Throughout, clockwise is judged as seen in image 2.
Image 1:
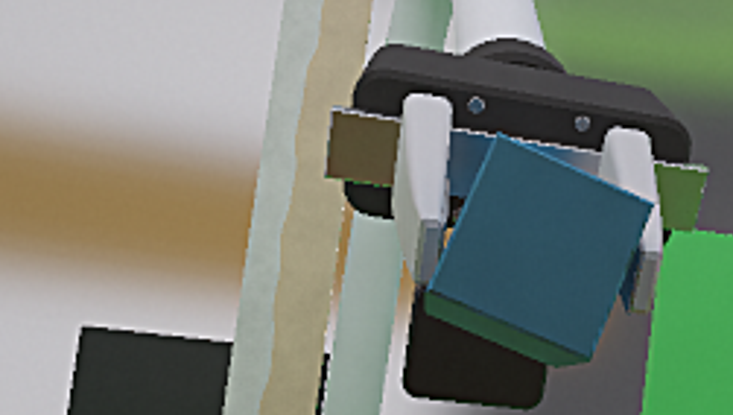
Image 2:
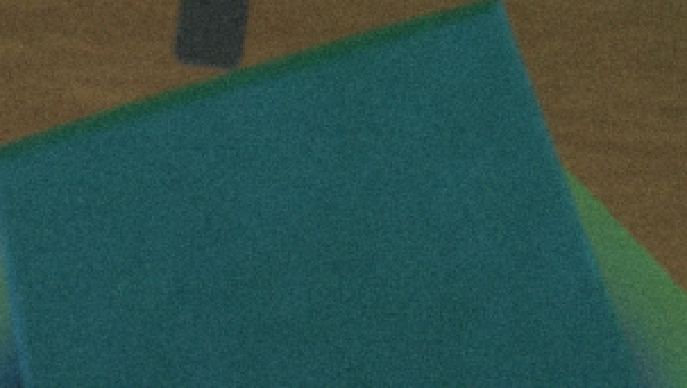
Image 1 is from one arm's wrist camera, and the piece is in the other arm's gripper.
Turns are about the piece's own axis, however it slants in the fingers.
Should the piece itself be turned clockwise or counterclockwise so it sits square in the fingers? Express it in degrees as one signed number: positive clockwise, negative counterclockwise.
16
